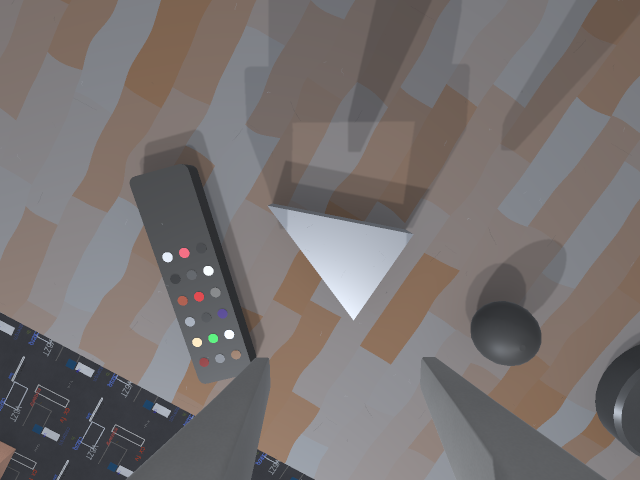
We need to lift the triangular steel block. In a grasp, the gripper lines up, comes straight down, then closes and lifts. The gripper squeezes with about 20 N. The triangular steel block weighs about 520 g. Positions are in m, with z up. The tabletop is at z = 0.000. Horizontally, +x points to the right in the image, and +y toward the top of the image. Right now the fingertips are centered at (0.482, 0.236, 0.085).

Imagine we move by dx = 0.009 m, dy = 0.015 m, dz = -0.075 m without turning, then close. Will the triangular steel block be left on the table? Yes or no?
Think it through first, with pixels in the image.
Open fingertips: (298, 293) and (404, 292)
Their height above the table: 0.010 m
Way in: clear.
The fingers overlap it by 0.012 m from their tips.
They meet a corner or a slope.
That's too steep for friction to hold.
Answer: Yes

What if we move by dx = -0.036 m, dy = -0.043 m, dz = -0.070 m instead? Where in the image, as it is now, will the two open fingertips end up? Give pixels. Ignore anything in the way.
(237, 372) and (340, 372)

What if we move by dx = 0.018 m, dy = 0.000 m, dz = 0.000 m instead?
(305, 372) and (456, 372)
